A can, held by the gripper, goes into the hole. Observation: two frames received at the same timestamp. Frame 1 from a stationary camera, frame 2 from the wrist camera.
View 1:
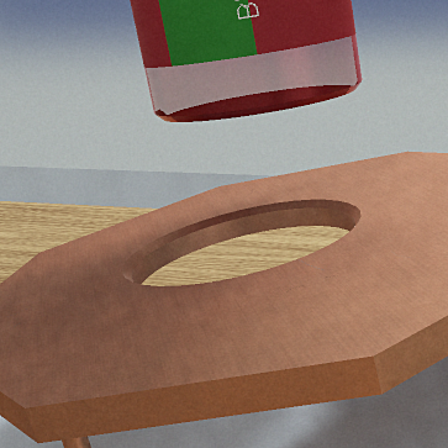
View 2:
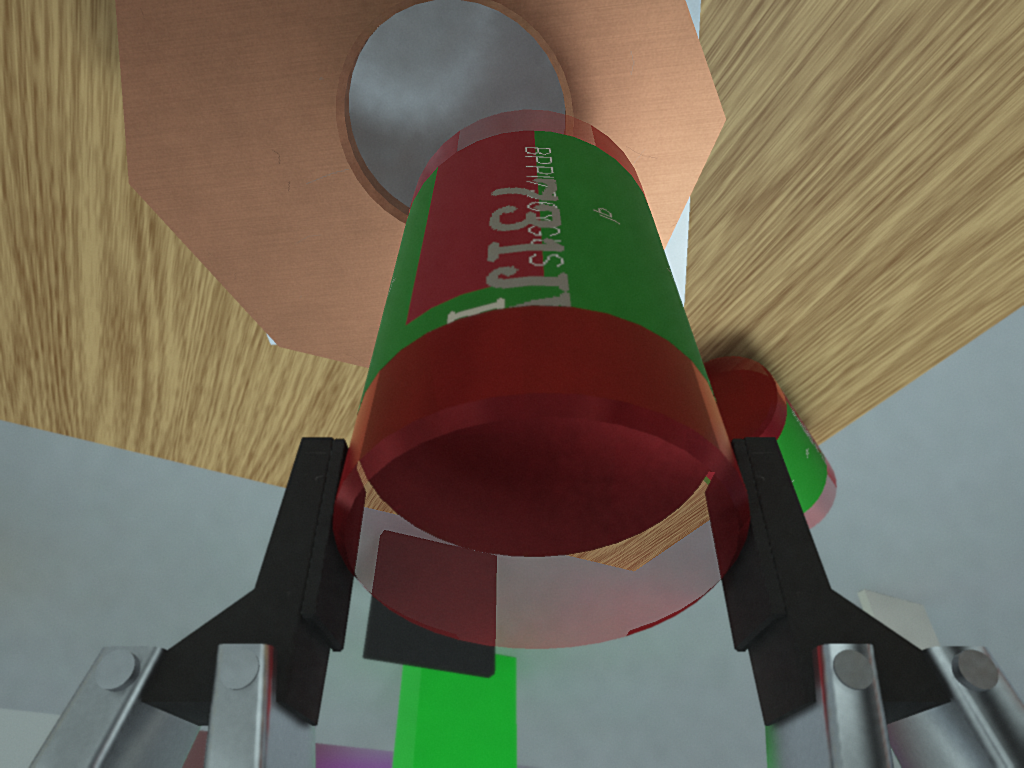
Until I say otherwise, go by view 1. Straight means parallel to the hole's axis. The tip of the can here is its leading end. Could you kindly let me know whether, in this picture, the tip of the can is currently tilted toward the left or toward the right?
The tip is tilted toward the left.
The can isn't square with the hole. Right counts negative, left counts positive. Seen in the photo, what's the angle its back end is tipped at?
-4°
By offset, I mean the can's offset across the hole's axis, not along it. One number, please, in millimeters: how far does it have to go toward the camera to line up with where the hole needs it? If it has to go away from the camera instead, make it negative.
+21.6 mm
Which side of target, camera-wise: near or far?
Far.
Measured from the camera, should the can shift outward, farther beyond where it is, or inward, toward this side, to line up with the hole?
Inward
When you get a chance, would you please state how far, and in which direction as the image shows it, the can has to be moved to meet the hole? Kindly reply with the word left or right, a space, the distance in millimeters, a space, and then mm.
left 14.3 mm
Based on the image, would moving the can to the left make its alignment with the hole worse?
No
